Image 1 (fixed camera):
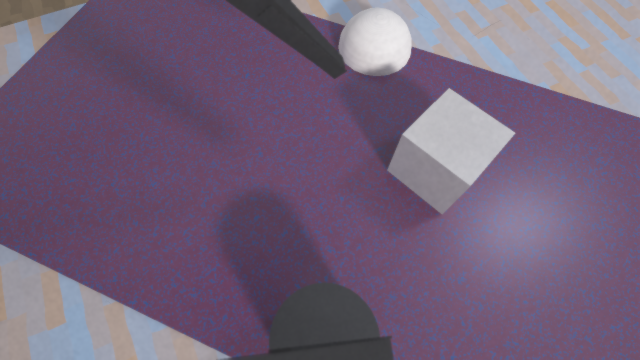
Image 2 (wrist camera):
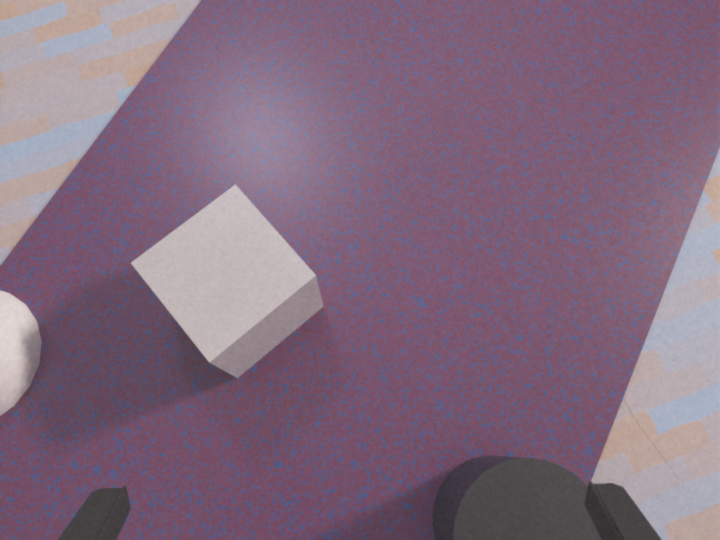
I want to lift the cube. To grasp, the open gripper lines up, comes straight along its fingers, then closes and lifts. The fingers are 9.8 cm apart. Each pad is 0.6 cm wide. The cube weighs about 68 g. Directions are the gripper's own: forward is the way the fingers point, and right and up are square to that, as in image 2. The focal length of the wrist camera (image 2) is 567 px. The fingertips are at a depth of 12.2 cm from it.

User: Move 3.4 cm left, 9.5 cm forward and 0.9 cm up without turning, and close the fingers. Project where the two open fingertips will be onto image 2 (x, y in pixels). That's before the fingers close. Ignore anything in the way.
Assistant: [127, 280] and [398, 278]

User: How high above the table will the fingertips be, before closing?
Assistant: 1.9 cm

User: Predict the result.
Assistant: It's held firmly, and lifts cleanly.

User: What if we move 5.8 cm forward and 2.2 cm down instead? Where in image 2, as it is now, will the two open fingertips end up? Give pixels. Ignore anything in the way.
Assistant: [205, 412] and [508, 409]
